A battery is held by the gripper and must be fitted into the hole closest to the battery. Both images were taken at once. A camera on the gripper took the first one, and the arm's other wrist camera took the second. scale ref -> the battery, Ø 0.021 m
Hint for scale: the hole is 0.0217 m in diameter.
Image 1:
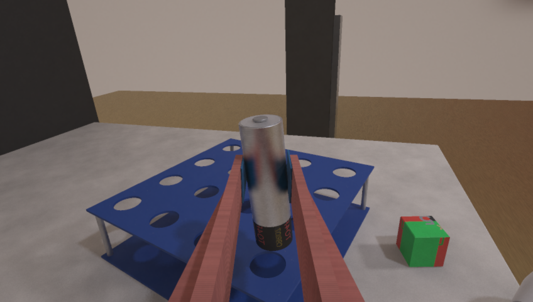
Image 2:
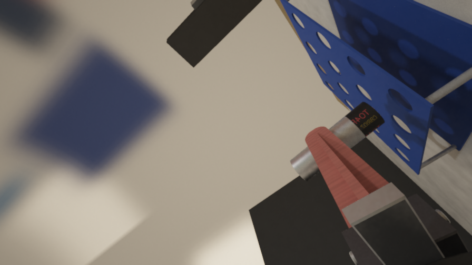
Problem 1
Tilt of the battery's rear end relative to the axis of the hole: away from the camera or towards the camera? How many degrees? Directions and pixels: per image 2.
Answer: 2 degrees away
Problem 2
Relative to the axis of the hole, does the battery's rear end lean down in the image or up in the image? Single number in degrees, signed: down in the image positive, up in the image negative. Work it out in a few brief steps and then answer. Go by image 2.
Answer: Tip at [373, 111]
50 mm back along its center line: [318, 155]
If it were straight, that would be at [315, 152]
The difference has a component of 4.0 px down in the image
At about 1.33 px/mm, that's 4.0 / 1.33 = 3.0 mm
Its rear end leans asin(3.0 / 50) = 3° that way, so its tip points up in the image
=> 3
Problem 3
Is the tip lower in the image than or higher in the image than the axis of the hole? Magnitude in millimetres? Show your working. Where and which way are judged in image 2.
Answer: Tip at [373, 111], hole at [399, 100]
Gap along the axis ≈ 18.0 mm
Pushed straight in, it lands at [396, 95]
Its miss has a component of 5.7 px up in the image
Scale that way ≈ 1.49 px/mm
Offset = 5.7 / 1.49 = 3.8 mm
=> 3.8 mm higher
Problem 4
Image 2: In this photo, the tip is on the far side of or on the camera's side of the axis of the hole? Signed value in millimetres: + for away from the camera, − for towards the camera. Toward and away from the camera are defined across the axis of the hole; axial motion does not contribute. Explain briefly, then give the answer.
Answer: Image 2: tip at [373, 111], hole at [399, 100]
Image 1: tip at [274, 238], hole at [267, 263]
Let g be the gap along the axis, d the offset away from image 2's camera, and s the offset downward in image 2
s ≈ -3.8 mm
In image 2 it looks 16.5 mm out along the axis: 0.96 g + 0.29 d = 16.5
In image 1 it looks 4.5 mm across the axis (right is positive): -0.55 d - 0.84 s = 4.5
Solving: g = 17.9 mm, d = -2.4 mm
=> -2.4
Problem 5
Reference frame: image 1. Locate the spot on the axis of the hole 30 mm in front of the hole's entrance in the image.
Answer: [265, 221]
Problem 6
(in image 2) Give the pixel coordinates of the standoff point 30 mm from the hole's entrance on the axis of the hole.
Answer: [361, 126]
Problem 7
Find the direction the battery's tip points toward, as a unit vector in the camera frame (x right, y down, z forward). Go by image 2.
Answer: [0.70, -0.66, -0.28]
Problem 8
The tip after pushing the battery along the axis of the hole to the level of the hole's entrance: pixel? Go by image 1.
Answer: [275, 263]
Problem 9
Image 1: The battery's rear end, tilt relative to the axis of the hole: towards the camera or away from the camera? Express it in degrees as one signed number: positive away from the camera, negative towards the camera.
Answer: -1
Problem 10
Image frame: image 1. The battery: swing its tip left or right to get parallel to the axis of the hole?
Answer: left
